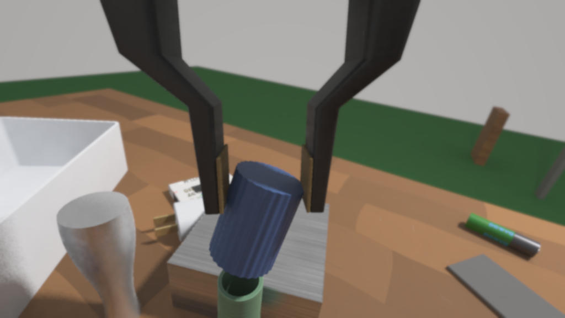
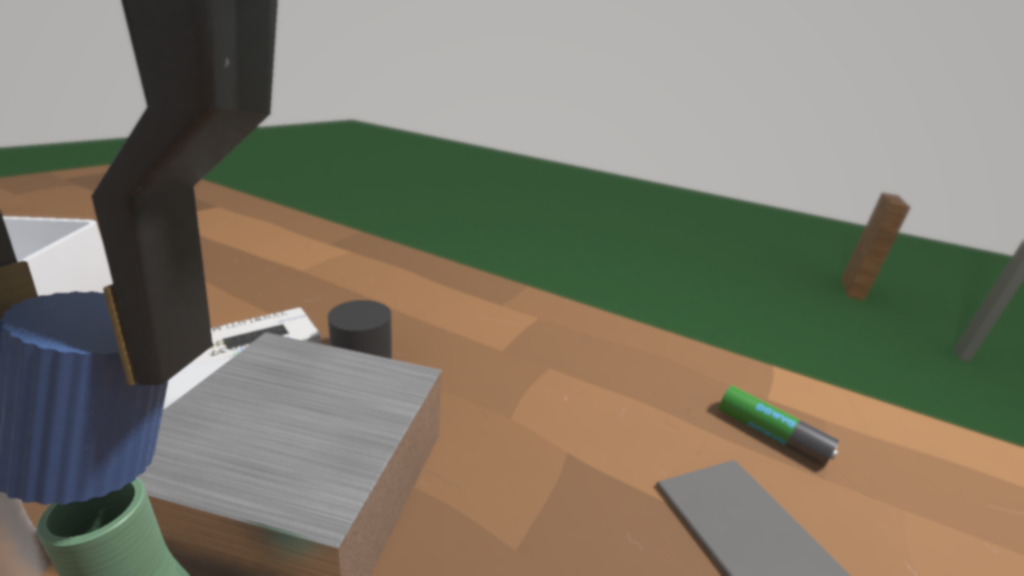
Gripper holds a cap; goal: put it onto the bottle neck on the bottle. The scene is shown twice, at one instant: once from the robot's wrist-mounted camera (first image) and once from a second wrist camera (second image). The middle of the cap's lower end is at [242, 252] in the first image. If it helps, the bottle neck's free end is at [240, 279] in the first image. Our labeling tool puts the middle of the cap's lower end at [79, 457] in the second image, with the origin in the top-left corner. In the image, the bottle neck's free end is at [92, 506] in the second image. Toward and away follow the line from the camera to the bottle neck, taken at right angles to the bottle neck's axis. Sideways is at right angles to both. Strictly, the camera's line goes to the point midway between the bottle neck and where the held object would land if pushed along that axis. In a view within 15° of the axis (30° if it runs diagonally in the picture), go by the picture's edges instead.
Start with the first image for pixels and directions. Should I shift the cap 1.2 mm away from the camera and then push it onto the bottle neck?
Not yet. That move goes the wrong way. Tilt the cap's tail end 16 deg left and 9 deg towards the camera, pivoting on its bottom. Shift the cap 1.2 mm towards the camera. Then push it straight on.
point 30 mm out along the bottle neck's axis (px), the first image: [243, 207]
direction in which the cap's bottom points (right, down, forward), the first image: [-0.35, 0.90, 0.25]
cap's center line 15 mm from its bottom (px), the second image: [89, 386]
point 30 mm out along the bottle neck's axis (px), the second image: [35, 375]
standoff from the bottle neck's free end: 11.0 mm
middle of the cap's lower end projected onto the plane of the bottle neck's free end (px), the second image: [97, 500]
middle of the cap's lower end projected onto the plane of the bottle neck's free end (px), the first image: [241, 276]
